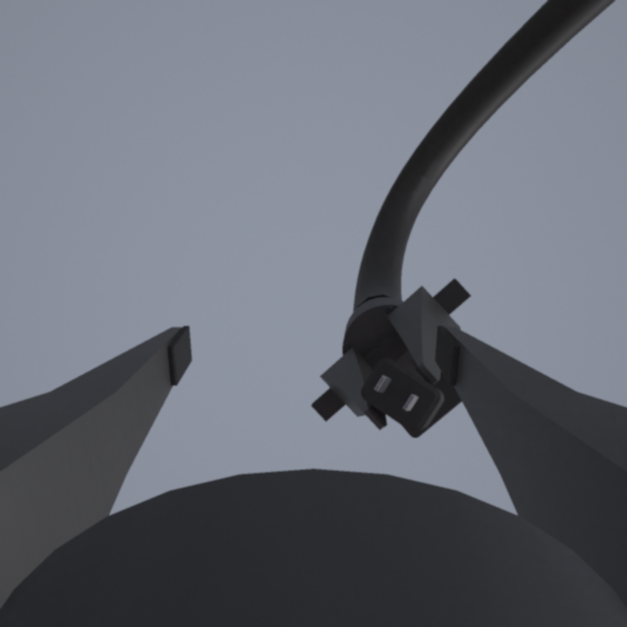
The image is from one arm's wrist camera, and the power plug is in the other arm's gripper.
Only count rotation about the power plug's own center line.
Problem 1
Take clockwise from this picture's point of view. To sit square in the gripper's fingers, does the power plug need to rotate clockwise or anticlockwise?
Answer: Clockwise
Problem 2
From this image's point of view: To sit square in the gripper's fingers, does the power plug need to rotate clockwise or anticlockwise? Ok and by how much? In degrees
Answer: Clockwise, 17°
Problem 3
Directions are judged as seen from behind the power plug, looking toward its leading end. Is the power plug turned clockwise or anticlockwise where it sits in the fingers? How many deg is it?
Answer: Clockwise, 17°
